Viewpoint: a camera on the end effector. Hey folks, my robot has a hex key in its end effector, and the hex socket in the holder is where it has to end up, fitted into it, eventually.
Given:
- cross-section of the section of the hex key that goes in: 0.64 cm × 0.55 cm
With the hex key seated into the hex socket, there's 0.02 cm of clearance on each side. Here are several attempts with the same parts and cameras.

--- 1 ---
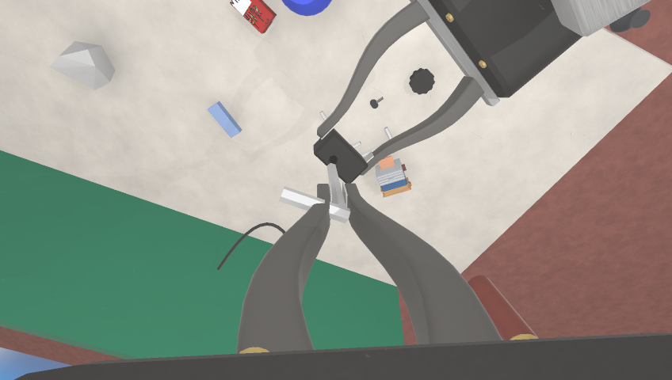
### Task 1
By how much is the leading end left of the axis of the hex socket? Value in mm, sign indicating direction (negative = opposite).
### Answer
+2.6
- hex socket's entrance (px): (333, 159)
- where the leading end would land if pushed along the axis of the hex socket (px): (330, 162)

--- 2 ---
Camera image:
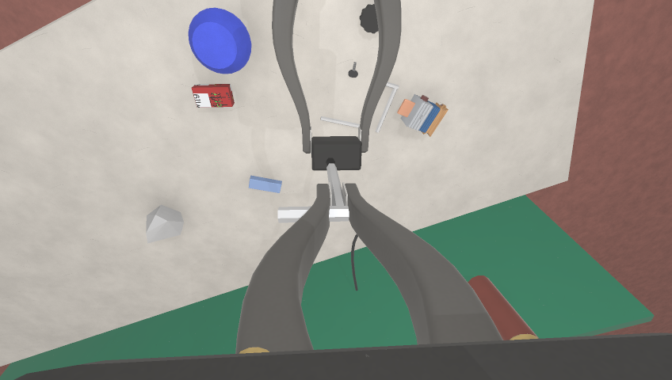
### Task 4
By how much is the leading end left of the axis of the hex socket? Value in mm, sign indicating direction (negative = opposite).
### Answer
0.0
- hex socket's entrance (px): (330, 162)
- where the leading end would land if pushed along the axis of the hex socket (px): (330, 162)

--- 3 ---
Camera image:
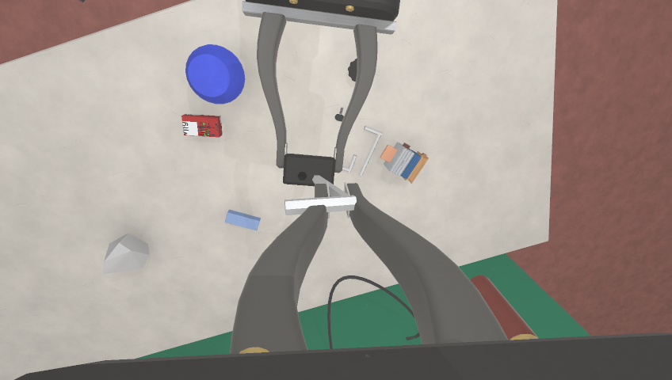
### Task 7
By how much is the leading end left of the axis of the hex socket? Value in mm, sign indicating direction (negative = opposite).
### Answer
-9.7
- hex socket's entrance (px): (302, 176)
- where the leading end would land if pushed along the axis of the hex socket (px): (316, 178)

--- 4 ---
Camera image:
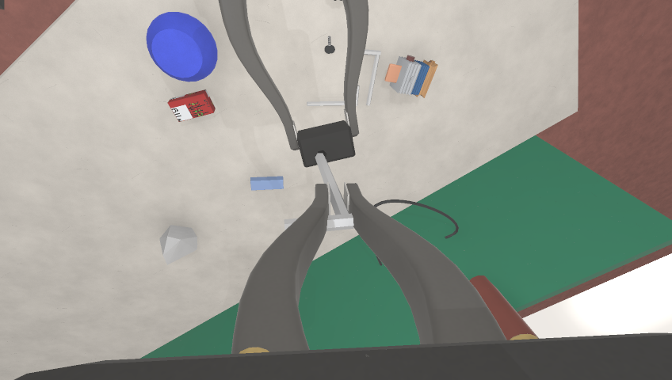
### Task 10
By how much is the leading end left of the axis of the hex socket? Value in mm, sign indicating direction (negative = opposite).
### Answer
+1.4
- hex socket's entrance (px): (321, 155)
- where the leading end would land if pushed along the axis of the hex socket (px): (319, 155)

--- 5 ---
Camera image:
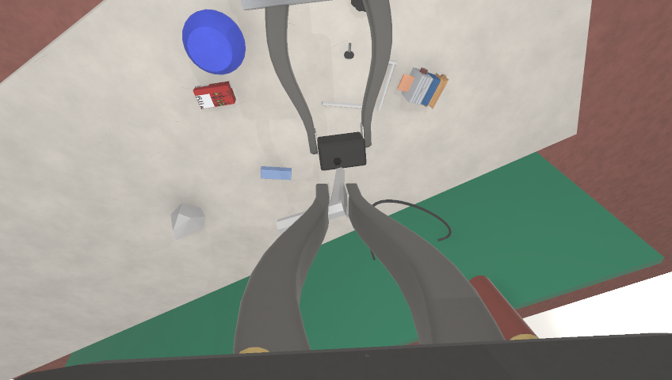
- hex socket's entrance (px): (337, 161)
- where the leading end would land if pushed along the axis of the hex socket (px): (336, 158)

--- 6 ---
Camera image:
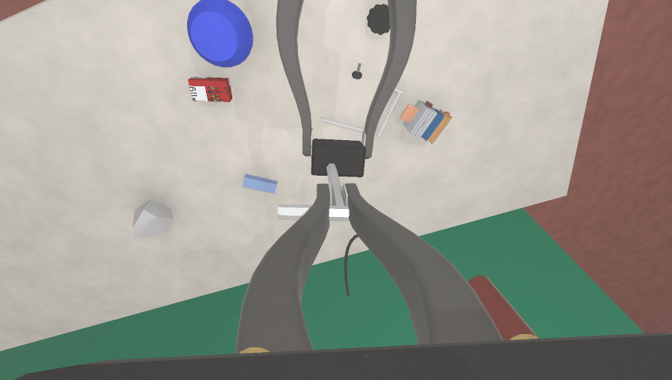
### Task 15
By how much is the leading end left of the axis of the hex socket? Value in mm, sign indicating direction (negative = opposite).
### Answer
0.0
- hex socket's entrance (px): (331, 167)
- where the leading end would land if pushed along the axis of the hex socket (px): (331, 167)

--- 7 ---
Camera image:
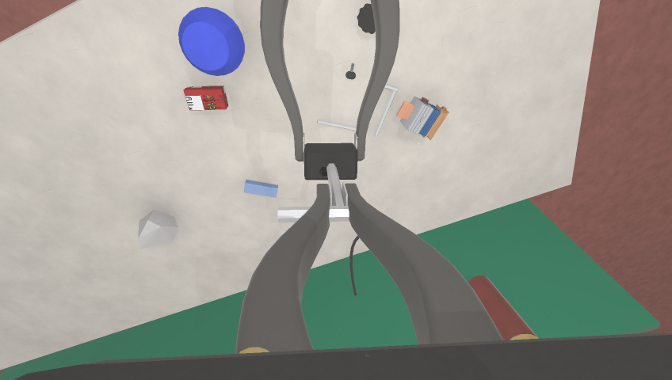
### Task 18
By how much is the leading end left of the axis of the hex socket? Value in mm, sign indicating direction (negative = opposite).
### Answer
-5.0
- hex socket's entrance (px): (324, 171)
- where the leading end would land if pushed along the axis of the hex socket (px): (331, 167)

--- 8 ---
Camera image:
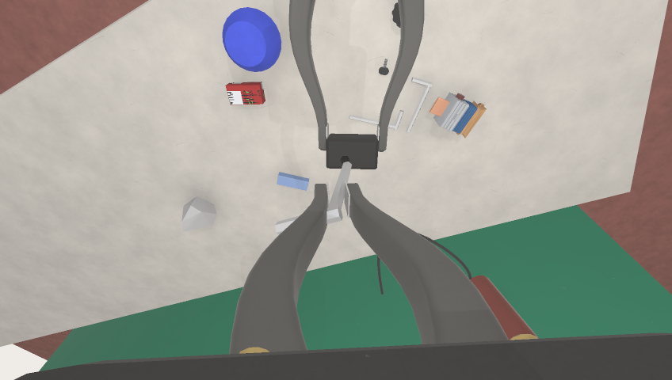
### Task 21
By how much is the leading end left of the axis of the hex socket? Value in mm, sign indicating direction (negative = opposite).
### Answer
-1.8
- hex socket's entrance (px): (345, 160)
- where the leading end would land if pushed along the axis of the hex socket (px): (347, 162)
